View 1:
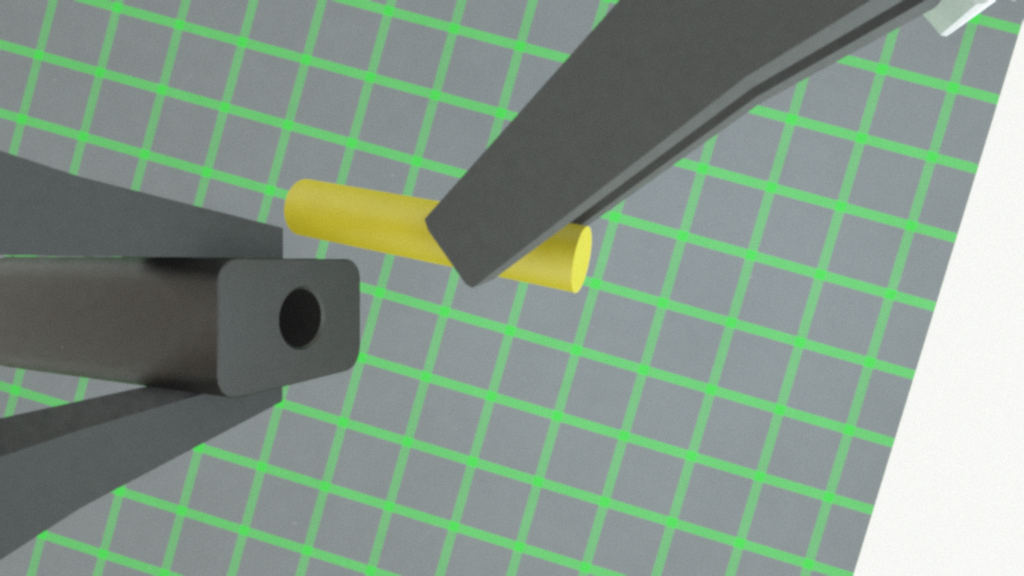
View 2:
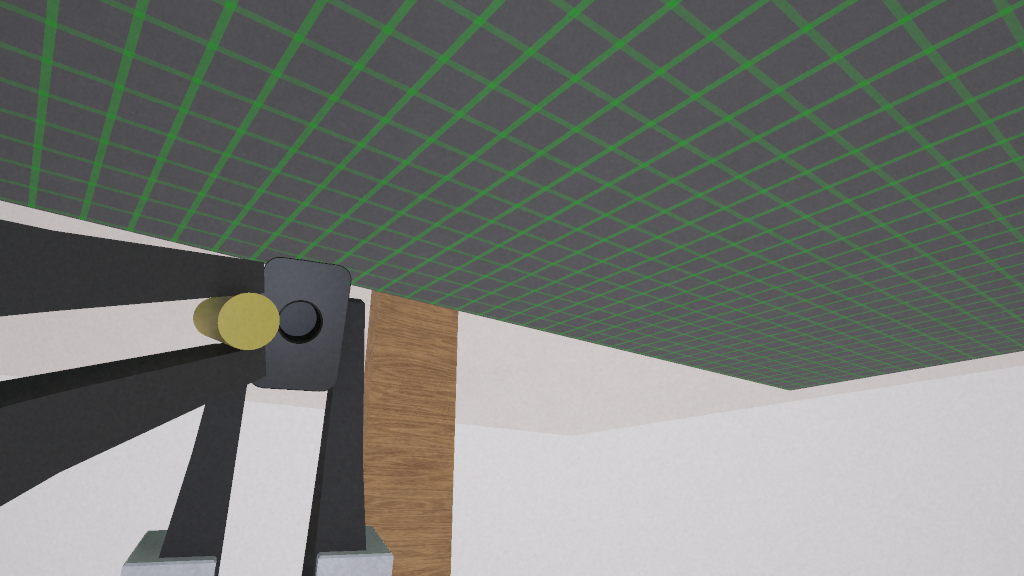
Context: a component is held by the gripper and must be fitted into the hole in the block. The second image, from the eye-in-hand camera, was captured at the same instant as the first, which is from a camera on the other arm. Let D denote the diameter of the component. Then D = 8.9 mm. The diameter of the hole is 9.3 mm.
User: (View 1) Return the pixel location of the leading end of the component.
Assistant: (304, 207)

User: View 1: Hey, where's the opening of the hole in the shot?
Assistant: (303, 318)

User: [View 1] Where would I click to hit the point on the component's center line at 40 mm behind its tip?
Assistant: (543, 252)

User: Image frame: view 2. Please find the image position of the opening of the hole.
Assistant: (300, 321)

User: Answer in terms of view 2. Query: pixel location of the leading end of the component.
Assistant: (215, 317)

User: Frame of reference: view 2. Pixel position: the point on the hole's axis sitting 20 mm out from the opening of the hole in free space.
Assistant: (304, 328)

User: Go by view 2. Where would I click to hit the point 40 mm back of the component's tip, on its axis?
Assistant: (244, 320)

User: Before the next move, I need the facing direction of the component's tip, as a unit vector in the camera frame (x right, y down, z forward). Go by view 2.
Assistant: [-0.54, 0.05, 0.84]

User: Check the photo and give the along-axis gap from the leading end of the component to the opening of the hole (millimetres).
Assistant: 1.0 mm

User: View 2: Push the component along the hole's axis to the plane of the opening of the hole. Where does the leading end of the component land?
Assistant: (216, 317)

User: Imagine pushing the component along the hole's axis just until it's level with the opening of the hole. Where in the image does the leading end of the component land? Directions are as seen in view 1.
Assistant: (299, 207)

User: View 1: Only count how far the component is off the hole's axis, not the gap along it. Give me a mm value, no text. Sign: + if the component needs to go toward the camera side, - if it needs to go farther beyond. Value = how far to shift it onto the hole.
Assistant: -0.9

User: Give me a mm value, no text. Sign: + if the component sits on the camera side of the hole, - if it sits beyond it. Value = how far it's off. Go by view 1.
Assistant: 0.9

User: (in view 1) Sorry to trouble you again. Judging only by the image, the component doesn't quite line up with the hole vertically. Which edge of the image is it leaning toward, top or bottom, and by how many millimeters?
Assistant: Top, 17.6 mm

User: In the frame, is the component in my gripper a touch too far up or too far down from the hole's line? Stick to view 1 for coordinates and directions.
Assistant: up

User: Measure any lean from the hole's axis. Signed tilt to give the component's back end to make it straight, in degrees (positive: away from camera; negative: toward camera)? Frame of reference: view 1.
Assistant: -4°

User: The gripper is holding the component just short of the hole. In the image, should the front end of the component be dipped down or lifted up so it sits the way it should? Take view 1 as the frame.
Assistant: down

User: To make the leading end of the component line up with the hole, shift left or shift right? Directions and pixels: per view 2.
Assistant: Right
